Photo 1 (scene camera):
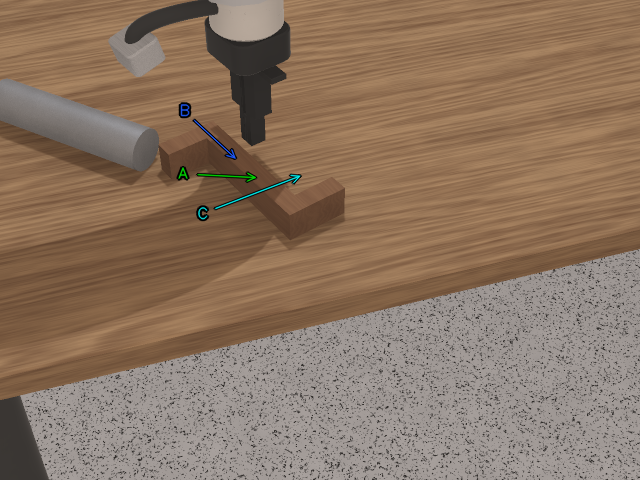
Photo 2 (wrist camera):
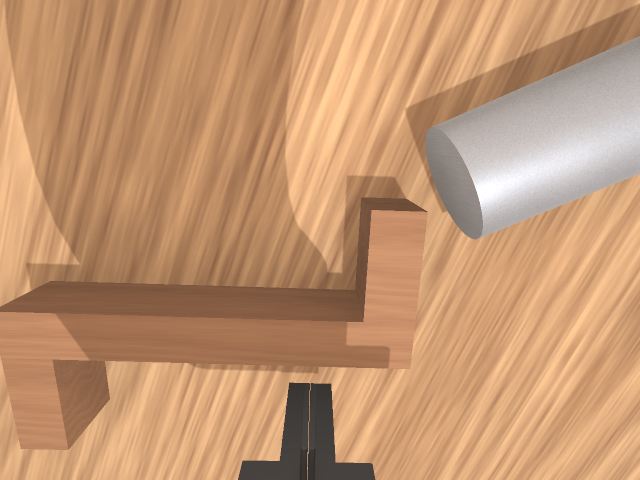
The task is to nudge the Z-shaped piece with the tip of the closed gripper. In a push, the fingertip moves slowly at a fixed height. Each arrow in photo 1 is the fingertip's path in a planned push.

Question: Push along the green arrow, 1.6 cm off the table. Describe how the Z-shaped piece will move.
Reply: It slides along with almost no turn.
